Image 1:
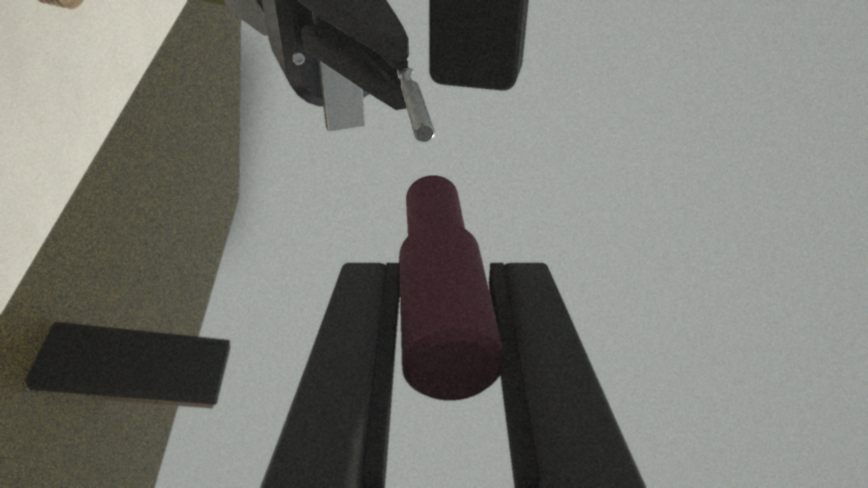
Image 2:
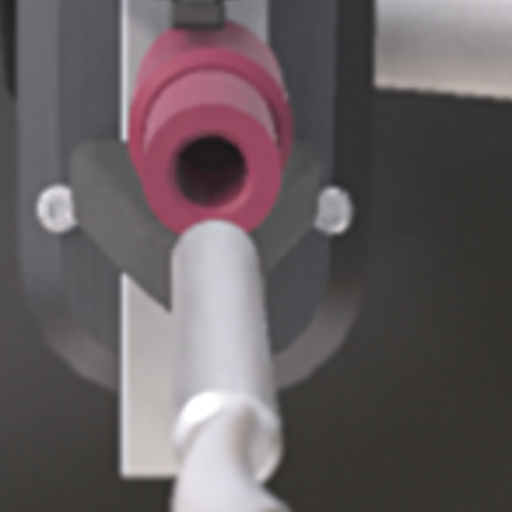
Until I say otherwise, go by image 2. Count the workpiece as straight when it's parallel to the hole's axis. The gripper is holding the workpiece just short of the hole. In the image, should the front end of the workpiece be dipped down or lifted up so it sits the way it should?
down
